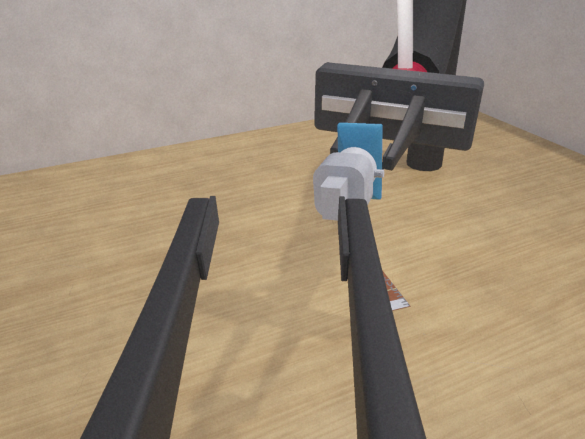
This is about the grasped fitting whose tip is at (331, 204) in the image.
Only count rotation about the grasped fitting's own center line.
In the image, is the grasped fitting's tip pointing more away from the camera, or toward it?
Toward
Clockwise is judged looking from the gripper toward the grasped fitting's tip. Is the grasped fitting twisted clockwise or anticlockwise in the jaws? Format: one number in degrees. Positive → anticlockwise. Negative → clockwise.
-6
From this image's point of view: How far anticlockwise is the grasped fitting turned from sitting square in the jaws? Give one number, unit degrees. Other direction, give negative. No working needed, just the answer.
6
